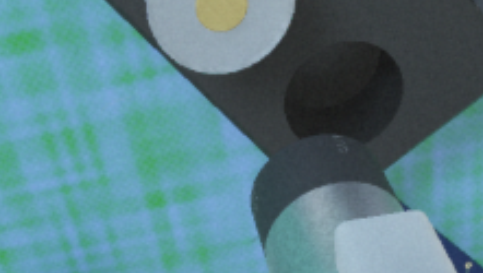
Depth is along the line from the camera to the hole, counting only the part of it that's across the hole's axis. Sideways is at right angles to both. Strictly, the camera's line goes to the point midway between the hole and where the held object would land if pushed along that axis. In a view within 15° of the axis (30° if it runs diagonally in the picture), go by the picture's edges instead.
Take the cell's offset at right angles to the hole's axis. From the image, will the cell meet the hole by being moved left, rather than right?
No
